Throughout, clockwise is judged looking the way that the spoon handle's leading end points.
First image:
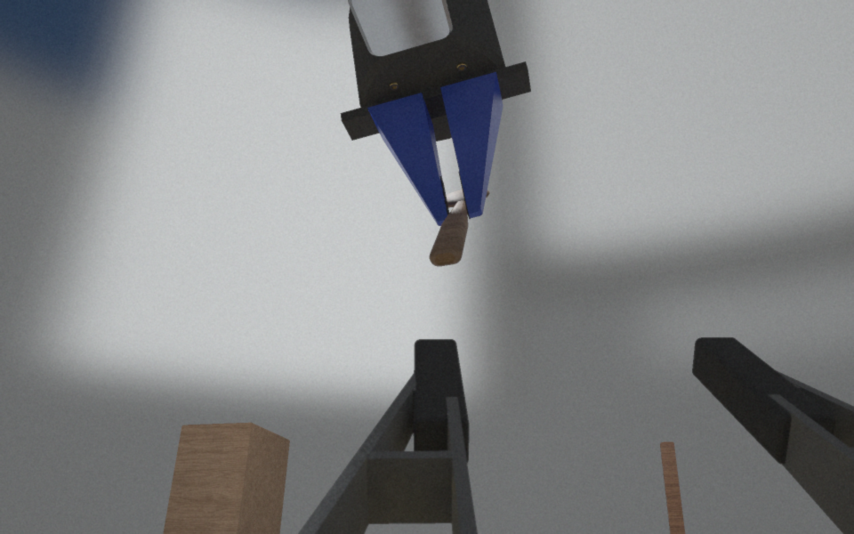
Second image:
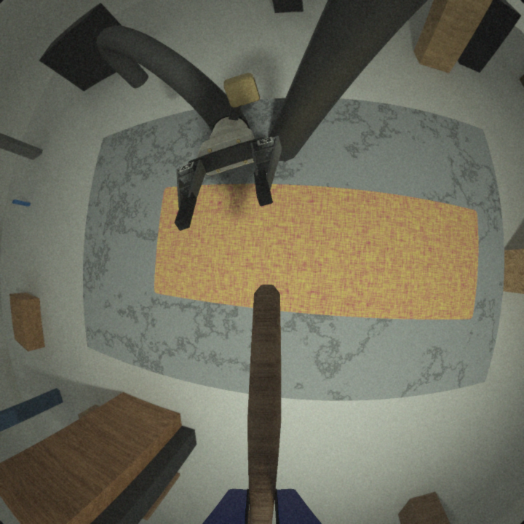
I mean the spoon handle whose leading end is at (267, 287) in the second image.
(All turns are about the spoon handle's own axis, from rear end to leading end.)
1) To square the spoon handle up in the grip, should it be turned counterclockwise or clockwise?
clockwise

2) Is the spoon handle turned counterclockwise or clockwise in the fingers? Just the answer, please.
counterclockwise
